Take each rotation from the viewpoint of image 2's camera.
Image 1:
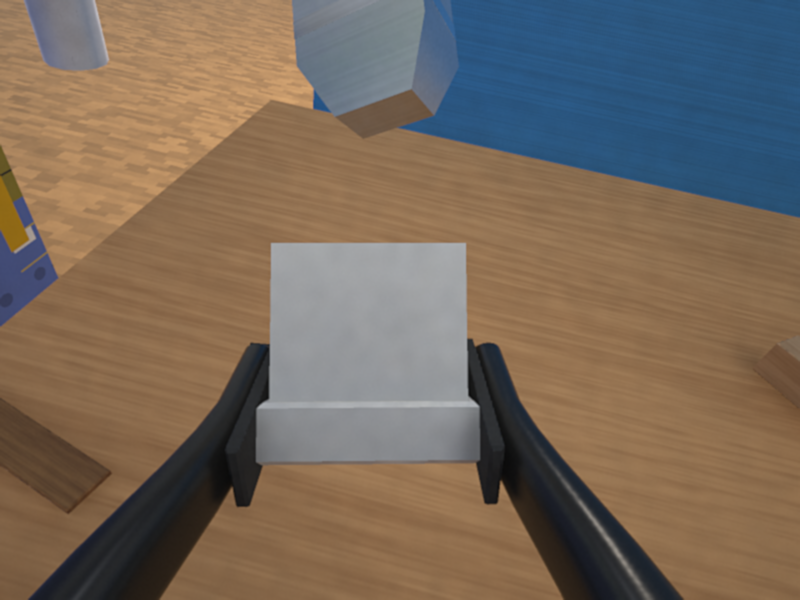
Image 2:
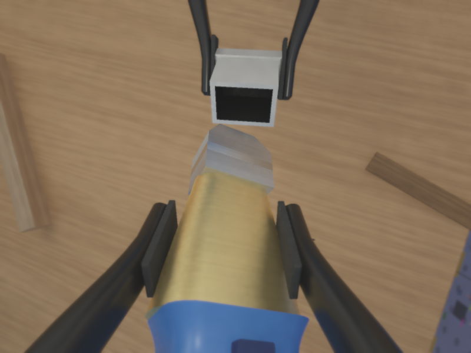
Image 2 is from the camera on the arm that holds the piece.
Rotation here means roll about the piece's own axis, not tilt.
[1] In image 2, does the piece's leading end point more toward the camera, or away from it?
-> Away

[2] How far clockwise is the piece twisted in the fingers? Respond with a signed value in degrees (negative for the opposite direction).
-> 26

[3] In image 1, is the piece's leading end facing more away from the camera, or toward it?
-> Toward
